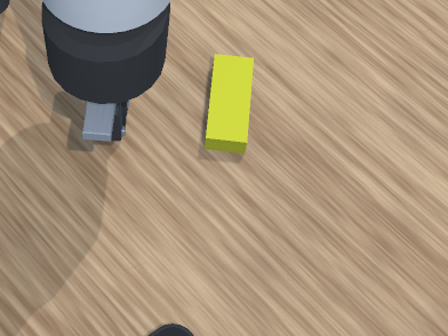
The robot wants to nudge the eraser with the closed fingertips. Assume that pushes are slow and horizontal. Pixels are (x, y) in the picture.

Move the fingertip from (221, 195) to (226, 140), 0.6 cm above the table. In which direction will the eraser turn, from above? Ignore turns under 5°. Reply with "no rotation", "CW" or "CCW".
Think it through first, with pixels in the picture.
In the picture, it goes mostly up.
The center of mass is at (229, 102).
The push's line passes through the center of mass.
Pushing up, through the center of mass, slides it with almost no turn.
Answer: no rotation
